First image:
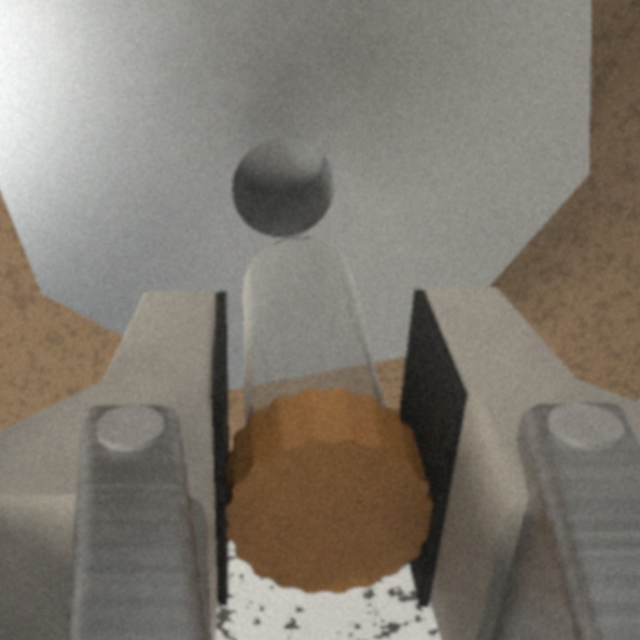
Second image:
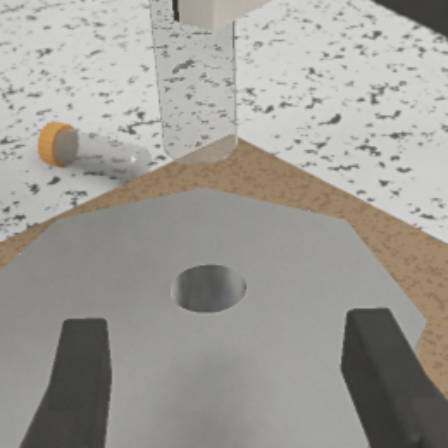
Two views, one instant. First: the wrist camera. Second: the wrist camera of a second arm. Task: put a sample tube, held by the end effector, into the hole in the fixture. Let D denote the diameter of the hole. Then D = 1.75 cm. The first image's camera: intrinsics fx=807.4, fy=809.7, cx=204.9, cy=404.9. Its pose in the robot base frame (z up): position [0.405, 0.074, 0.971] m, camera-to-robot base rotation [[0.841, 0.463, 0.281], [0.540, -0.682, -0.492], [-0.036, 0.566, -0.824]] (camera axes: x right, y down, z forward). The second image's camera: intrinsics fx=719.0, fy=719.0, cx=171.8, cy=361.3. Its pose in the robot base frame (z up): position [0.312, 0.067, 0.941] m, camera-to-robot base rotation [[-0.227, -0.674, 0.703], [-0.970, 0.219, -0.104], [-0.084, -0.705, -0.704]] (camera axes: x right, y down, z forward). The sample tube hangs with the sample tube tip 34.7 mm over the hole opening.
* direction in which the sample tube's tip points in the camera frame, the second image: [0.08, 0.71, 0.70]
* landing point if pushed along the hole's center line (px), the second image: (209, 285)
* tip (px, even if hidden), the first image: (297, 284)
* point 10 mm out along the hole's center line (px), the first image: (285, 210)
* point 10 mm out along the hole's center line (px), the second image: (205, 252)
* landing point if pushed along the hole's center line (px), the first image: (285, 194)
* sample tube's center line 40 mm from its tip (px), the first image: (321, 470)
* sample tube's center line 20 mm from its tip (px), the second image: (194, 45)
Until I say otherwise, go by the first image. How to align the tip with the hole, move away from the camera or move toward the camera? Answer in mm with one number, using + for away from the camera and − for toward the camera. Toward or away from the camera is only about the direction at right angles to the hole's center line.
-1.0
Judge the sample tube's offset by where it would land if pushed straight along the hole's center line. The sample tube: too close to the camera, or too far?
Too far
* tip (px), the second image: (200, 148)
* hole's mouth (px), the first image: (282, 189)
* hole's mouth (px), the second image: (208, 287)
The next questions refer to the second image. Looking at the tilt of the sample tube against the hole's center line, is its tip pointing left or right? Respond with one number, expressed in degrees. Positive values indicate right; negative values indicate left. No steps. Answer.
0.0
